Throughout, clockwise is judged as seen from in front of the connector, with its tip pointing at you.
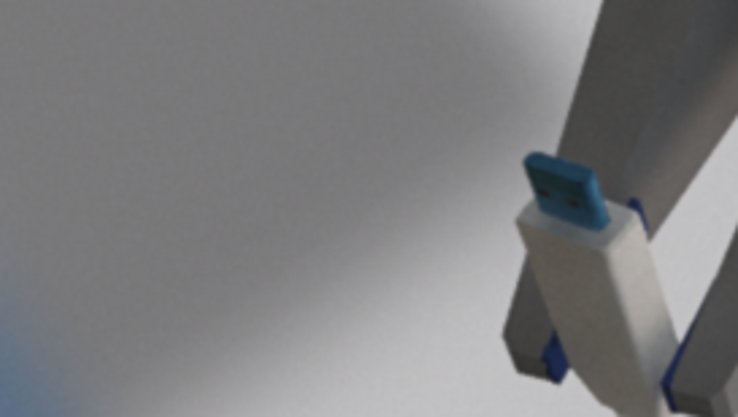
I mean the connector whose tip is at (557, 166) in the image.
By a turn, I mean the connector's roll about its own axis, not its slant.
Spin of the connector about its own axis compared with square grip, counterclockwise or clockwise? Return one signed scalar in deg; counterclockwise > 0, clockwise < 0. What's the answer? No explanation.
-11.4

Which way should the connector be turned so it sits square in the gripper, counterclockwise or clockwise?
Counterclockwise
